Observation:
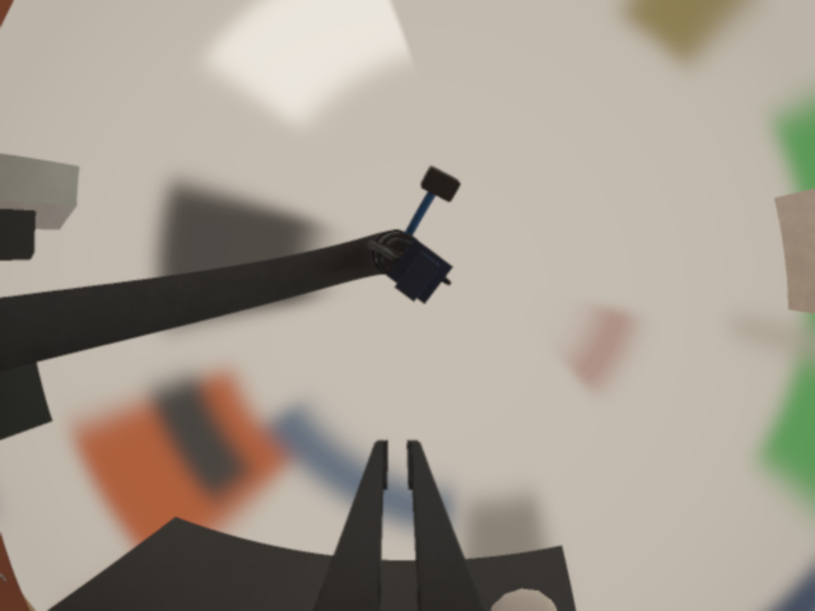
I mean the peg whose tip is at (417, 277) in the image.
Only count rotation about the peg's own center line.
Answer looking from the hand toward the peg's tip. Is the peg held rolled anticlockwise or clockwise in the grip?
Anticlockwise
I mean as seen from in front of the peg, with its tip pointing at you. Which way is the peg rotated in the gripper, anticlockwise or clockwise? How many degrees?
12.1 degrees clockwise
